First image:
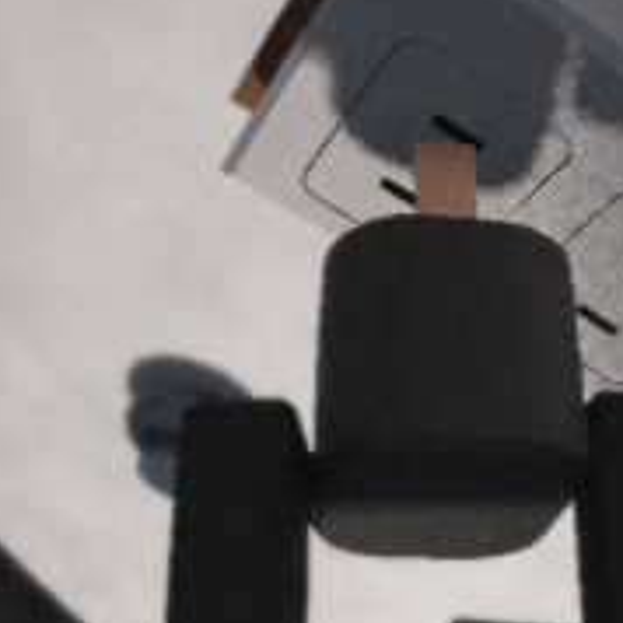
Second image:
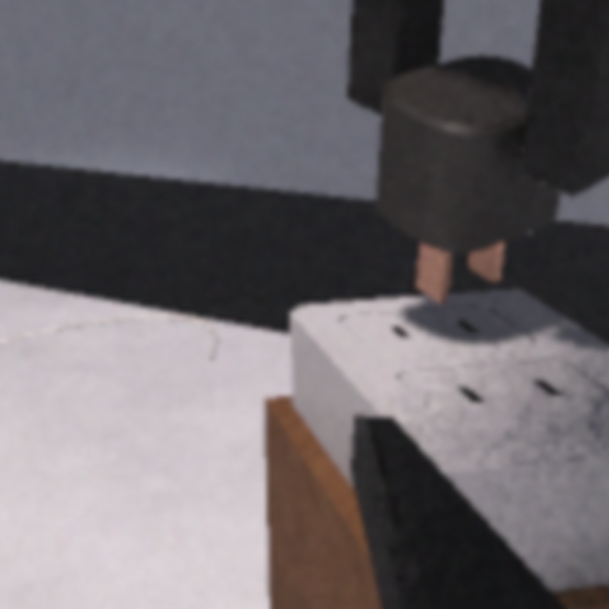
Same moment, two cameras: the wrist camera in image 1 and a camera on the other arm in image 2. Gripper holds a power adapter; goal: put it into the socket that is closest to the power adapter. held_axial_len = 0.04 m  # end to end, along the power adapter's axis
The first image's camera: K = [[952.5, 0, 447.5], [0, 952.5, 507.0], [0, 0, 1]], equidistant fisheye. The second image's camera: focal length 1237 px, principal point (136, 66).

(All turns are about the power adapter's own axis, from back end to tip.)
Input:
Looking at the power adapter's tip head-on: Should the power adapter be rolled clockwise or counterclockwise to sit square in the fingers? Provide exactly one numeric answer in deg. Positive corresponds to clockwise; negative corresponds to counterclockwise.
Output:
8.9

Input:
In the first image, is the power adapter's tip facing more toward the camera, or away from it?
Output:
Away
